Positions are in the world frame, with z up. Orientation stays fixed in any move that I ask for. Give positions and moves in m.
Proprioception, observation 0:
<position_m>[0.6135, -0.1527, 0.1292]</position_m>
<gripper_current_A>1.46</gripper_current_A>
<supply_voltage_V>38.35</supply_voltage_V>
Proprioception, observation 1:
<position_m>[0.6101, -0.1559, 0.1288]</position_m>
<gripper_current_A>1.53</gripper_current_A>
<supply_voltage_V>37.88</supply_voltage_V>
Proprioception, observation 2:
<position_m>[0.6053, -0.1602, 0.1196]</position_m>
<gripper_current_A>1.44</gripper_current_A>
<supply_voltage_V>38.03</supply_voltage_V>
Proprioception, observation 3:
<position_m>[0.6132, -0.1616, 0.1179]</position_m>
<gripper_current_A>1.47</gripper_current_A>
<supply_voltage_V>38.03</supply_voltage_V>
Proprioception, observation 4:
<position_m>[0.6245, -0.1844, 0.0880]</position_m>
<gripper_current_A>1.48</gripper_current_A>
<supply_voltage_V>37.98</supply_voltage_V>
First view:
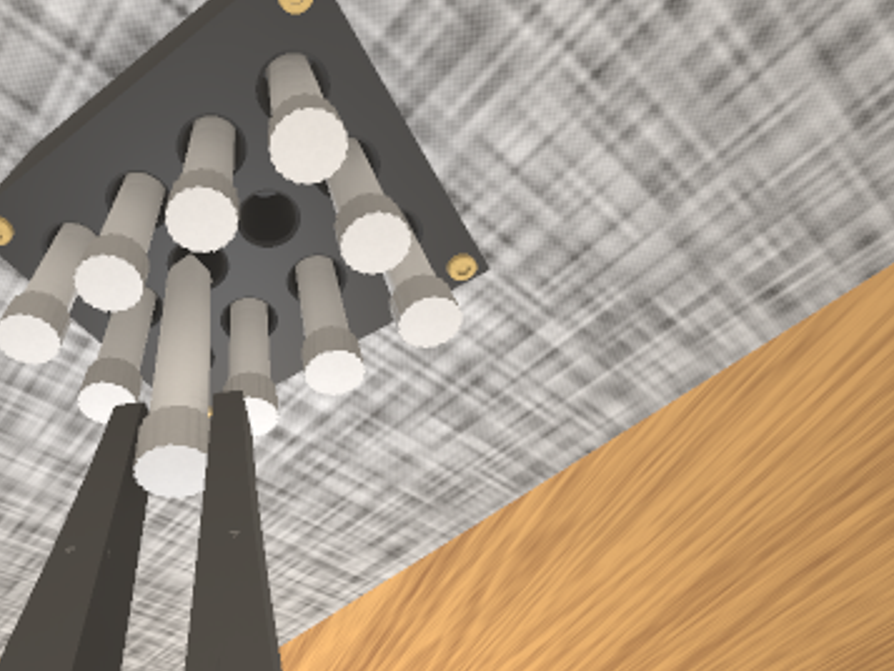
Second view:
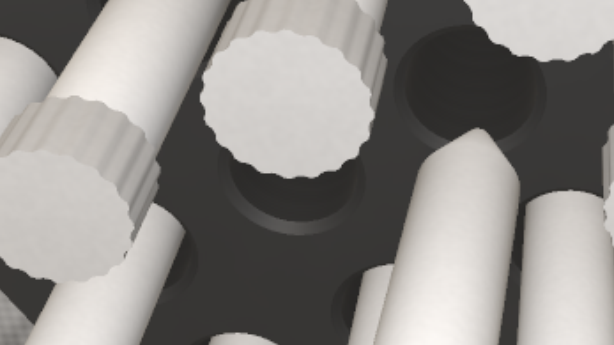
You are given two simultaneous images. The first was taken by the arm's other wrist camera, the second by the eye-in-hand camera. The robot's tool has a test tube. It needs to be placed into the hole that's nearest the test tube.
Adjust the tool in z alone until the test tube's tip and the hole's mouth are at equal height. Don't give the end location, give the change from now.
[0.0000, 0.0000, -0.0027]
